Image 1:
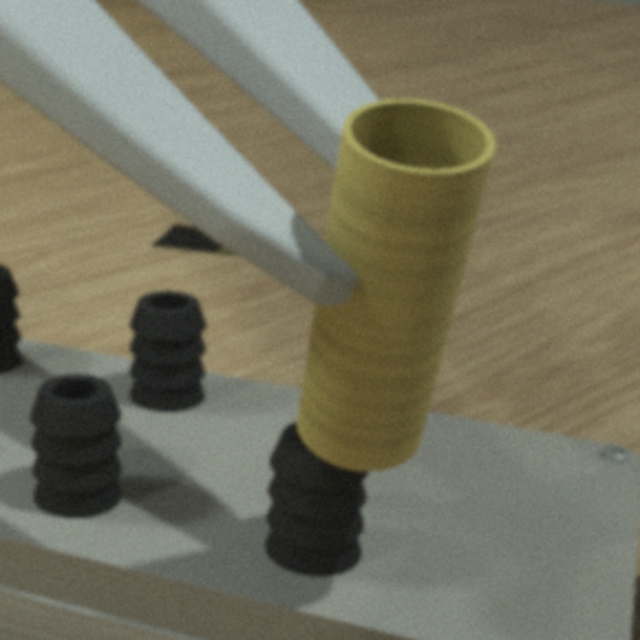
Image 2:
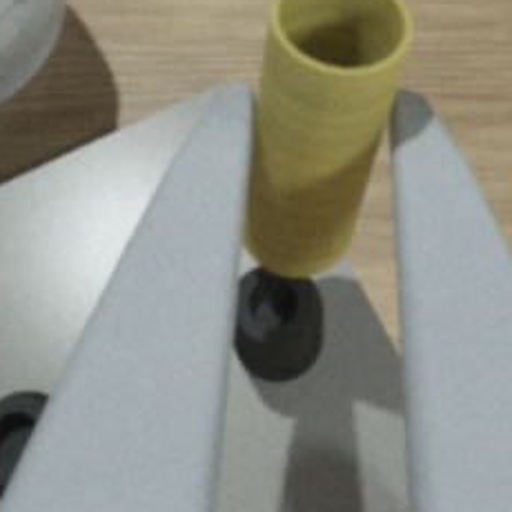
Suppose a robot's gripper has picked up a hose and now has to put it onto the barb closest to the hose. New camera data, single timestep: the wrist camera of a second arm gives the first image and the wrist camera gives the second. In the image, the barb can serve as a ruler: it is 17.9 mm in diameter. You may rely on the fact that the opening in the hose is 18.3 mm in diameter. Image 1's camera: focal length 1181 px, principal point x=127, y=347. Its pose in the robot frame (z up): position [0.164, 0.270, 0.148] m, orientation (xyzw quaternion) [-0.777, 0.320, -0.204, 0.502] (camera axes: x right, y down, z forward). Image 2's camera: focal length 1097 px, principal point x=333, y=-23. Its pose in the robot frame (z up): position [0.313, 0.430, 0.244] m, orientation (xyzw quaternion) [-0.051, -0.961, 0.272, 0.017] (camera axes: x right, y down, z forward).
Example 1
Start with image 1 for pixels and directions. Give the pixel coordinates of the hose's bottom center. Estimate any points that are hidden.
x=358, y=428

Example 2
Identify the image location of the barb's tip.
x=321, y=436

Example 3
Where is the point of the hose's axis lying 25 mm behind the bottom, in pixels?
x=383, y=308

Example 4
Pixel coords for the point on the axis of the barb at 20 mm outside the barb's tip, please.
x=328, y=332

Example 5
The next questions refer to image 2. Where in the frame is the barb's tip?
x=273, y=302

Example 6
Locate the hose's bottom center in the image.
x=295, y=226

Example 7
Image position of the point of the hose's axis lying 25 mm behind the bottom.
x=314, y=142

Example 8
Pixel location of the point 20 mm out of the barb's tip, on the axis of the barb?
x=268, y=268

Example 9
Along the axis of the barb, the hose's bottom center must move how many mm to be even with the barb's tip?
7.7 mm

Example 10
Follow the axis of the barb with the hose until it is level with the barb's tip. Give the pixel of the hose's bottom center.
x=296, y=239

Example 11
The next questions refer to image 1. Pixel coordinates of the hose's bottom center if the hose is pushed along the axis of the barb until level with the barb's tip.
x=355, y=468

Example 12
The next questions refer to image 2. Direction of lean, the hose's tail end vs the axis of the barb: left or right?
Right

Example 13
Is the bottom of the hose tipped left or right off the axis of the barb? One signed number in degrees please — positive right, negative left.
-10

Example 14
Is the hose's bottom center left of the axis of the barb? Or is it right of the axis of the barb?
Right

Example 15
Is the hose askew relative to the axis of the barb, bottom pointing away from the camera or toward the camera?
Toward

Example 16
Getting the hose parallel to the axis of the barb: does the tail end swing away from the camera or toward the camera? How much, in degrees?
12 degrees toward

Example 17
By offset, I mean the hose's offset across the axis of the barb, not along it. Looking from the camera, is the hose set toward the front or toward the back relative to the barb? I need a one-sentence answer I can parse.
It is set toward the back.

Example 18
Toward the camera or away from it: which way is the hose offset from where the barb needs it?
Away
